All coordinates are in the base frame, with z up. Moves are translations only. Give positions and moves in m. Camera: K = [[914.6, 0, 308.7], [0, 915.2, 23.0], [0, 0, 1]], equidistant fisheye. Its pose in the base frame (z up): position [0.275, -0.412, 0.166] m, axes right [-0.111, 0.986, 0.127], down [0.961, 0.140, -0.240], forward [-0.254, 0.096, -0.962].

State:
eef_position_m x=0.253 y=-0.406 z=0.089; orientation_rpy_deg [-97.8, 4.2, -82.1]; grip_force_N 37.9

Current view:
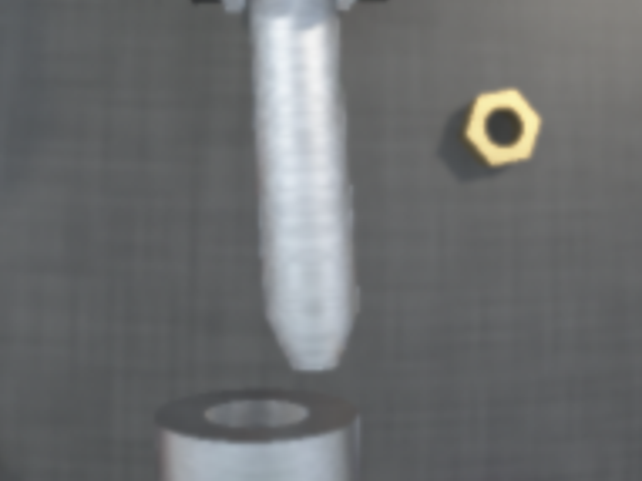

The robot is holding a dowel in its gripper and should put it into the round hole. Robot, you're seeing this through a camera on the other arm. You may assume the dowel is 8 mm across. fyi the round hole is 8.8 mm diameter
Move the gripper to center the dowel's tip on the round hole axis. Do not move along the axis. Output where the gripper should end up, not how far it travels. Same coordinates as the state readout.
x=0.254 y=-0.411 z=0.089
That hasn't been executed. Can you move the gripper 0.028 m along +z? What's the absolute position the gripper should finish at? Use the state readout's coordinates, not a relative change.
x=0.253 y=-0.406 z=0.117
